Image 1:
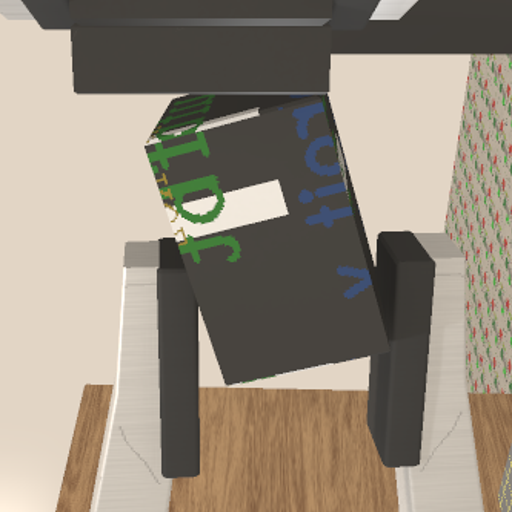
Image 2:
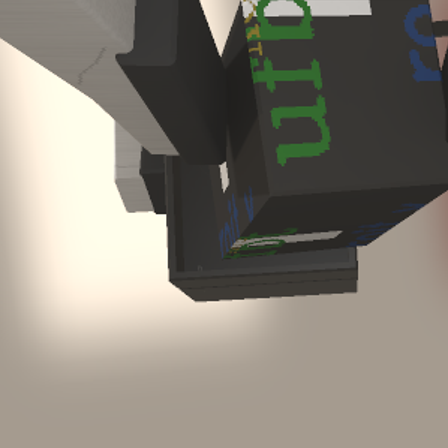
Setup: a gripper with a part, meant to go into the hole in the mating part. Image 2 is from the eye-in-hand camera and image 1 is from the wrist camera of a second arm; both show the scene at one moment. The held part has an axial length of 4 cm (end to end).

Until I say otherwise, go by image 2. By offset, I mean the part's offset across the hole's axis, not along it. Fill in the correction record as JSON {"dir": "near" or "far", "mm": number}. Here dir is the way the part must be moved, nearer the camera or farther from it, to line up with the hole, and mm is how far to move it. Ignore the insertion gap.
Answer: {"dir": "far", "mm": 2}
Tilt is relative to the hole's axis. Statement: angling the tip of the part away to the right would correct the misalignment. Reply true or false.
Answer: true
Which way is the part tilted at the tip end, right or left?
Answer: Left
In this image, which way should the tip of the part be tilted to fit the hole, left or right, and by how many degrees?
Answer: Right, 16 degrees
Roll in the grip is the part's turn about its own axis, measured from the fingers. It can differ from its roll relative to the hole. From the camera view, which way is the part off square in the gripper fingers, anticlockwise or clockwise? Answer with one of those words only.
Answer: anticlockwise
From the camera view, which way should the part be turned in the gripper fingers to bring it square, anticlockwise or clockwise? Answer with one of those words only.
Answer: clockwise
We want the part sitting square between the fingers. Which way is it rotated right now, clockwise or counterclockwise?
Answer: Right now it's rotated counterclockwise, by 10°.
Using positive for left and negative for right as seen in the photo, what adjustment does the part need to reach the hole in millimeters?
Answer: +4 mm
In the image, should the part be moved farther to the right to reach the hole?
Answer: No
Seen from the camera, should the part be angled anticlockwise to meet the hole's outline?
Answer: No
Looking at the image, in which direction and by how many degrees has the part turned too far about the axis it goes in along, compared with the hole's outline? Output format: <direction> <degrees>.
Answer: counterclockwise 5
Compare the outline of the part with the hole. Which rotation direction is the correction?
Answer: Clockwise
